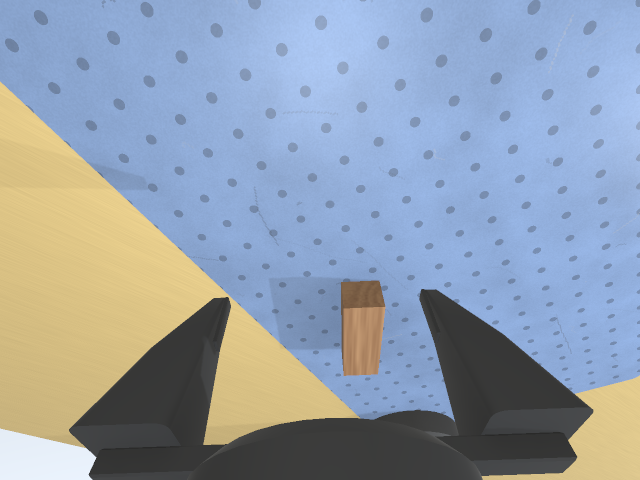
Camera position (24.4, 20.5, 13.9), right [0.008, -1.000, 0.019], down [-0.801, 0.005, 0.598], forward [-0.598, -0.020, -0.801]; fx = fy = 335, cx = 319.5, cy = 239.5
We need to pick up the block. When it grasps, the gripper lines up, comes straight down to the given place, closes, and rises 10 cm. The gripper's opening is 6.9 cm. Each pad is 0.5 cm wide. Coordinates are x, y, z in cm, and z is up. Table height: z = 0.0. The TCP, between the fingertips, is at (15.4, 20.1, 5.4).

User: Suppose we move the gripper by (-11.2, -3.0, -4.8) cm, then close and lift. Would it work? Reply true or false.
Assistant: false

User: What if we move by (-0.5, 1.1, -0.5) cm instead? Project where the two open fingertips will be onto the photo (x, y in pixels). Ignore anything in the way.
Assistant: (204, 301) and (385, 294)

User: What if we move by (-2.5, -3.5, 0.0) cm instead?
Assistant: (324, 342) and (493, 335)

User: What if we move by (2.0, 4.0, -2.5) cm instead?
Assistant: (129, 217) and (308, 209)
